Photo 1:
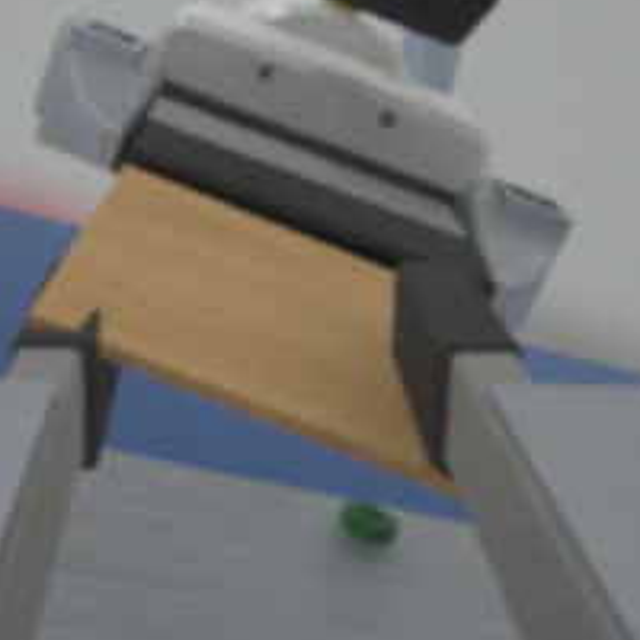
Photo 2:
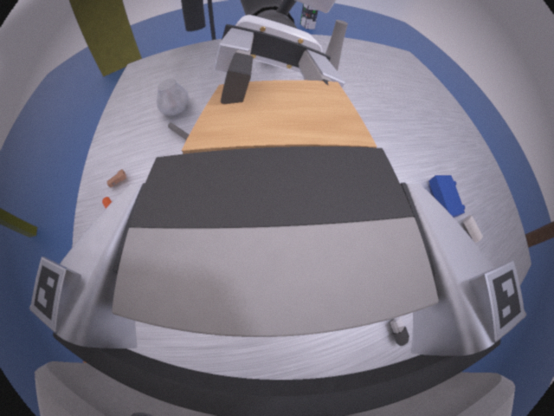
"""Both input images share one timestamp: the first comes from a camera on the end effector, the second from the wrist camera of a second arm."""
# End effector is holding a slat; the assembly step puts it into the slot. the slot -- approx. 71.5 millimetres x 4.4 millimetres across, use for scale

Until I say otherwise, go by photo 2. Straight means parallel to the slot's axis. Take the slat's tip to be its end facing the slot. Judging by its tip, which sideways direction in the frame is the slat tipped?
Left
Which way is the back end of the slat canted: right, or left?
It's canted right.
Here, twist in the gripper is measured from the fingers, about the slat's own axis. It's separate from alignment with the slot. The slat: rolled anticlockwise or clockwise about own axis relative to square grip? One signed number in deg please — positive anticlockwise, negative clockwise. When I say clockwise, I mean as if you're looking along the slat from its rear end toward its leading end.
-21
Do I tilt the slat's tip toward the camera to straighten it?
No.
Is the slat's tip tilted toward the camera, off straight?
Yes.
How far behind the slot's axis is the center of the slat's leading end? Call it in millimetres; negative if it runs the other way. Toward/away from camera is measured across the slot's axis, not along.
0
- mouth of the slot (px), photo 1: [308, 237]
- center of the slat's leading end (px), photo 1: [293, 238]
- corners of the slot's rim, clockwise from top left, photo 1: [139, 162], [483, 291], [473, 311], [132, 183]
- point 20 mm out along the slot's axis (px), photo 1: [314, 277]
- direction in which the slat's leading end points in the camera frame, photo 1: [0.09, -0.25, 0.96]
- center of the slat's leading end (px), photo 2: [278, 147]
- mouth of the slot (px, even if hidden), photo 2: [268, 158]
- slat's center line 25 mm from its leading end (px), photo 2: [278, 111]
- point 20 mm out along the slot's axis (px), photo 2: [268, 122]
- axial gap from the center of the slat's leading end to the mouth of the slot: 5 mm
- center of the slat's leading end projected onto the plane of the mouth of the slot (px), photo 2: [279, 157]
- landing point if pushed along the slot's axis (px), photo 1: [292, 229]
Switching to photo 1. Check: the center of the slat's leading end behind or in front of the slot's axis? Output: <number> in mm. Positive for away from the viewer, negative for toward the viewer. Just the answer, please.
-2
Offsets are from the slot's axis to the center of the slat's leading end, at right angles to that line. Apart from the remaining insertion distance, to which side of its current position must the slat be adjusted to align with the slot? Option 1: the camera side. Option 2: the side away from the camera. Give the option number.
2
